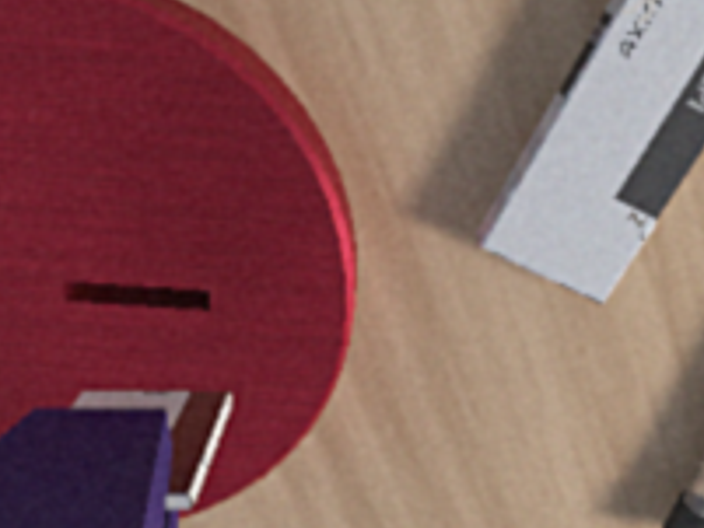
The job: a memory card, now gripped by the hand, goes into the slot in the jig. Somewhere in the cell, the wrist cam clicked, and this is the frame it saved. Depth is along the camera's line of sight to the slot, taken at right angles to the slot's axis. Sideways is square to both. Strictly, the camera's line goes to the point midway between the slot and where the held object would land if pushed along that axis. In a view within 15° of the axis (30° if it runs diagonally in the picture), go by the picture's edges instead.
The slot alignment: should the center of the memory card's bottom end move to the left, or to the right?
Left
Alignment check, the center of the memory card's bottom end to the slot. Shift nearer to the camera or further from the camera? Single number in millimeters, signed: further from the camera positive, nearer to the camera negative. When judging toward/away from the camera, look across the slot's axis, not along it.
-3.7
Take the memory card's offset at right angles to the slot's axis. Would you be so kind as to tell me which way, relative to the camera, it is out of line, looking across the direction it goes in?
Away from the camera
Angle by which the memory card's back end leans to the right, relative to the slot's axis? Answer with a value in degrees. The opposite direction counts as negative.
-3
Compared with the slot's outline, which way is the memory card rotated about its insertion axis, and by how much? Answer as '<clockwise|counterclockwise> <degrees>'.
counterclockwise 4
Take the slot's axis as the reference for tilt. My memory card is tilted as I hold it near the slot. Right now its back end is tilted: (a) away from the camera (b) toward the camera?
b
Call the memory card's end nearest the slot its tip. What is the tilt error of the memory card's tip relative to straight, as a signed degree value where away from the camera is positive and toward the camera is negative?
+6°
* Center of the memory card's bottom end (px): [157, 397]
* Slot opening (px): [136, 295]
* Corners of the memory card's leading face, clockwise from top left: [83, 391], [230, 391], [231, 403], [84, 403]
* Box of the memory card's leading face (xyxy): [83, 391, 231, 403]
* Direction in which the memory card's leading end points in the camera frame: [0.00, -0.30, 0.95]
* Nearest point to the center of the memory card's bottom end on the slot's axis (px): [103, 352]
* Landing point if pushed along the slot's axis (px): [184, 337]
